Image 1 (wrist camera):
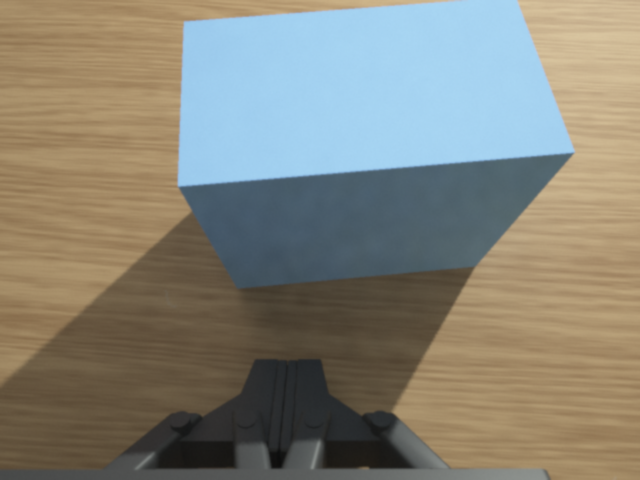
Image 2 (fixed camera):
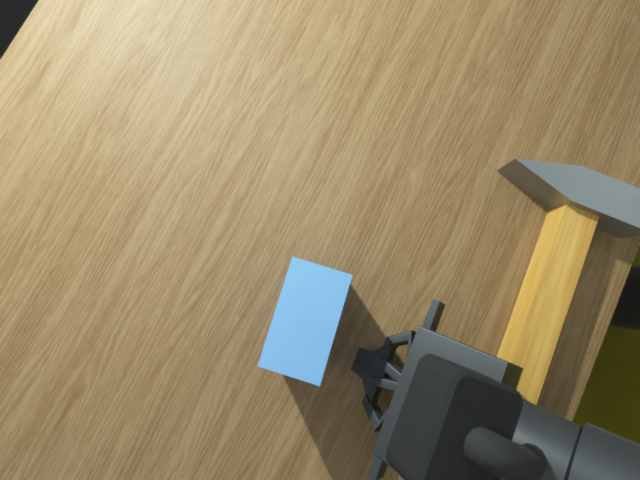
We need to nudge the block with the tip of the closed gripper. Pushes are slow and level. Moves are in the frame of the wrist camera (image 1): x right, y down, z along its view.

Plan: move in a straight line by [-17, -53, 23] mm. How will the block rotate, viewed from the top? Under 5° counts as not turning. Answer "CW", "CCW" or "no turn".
CW

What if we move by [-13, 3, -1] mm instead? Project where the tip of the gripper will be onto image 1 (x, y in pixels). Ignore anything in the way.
[241, 383]

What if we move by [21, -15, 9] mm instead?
[362, 314]
